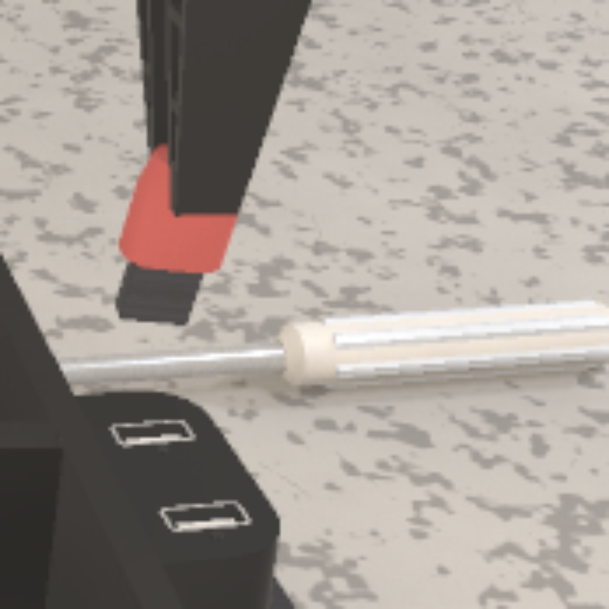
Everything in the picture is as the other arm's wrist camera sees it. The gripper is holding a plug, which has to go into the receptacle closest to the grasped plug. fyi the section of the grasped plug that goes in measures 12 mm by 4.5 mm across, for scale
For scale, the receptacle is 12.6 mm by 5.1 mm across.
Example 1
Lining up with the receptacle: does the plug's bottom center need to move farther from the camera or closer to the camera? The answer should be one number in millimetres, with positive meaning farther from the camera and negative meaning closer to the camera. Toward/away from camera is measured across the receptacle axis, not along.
1.2
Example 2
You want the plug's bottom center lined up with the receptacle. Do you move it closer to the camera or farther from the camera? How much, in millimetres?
farther, 1.2 mm
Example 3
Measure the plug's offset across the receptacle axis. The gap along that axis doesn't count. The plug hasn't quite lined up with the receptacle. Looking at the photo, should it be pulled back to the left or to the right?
It should be pulled back to the right.
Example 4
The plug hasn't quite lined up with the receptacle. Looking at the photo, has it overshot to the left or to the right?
It has overshot to the left.
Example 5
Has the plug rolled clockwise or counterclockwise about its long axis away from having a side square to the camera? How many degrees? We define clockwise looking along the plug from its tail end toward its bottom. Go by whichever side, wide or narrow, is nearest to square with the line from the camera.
counterclockwise, 24.2°
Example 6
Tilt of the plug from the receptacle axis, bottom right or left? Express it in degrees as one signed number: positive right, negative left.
-10.2
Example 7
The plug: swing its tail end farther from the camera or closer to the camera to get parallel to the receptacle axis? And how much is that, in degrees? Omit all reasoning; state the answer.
farther, 3.4°
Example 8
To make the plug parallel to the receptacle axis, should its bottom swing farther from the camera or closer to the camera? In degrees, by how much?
closer, 3.4°
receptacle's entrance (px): (152, 432)
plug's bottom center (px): (150, 315)
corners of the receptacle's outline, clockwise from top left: (113, 427), (181, 421), (191, 437), (122, 443)
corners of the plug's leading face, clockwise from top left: (113, 304), (180, 311), (187, 326), (119, 320)
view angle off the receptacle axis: 57.8°
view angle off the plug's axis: 58.4°
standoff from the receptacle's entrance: 23.6 mm
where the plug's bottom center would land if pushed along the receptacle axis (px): (138, 434)
